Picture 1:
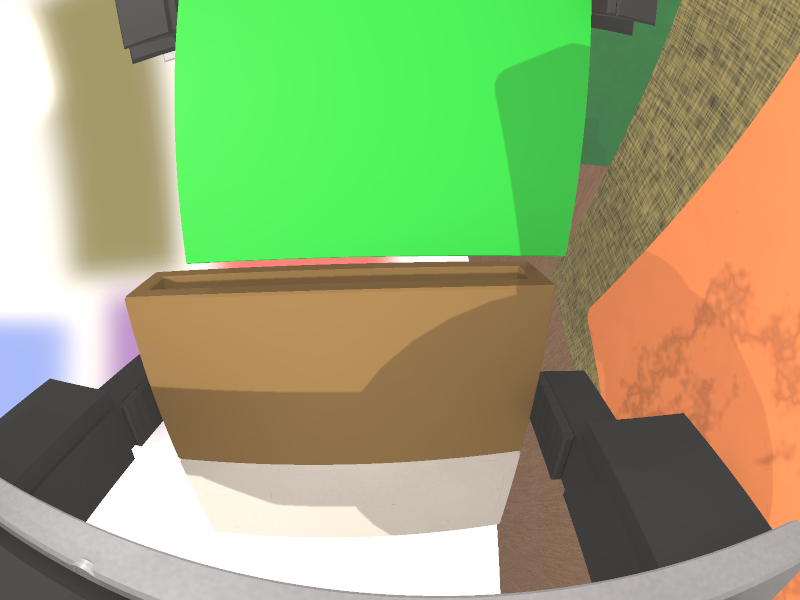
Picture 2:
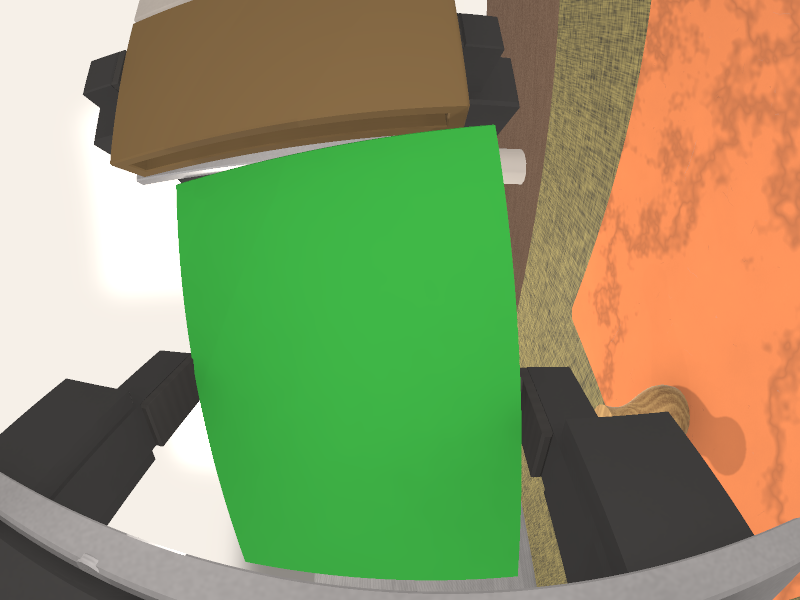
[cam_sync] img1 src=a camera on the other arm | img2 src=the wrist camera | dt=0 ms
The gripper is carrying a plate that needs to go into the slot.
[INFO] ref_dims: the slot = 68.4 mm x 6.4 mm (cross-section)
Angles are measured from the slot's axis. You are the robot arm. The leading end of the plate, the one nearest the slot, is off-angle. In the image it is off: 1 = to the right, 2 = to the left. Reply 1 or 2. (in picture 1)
2
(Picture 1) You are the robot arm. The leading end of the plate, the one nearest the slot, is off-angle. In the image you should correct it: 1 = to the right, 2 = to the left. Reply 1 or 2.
1
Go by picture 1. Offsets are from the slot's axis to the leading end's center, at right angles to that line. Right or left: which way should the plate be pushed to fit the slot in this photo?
It should be pushed to the left.
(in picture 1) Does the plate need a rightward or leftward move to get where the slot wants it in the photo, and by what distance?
Leftward, 9.3 mm
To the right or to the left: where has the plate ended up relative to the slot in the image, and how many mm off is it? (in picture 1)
To the right, 9.3 mm
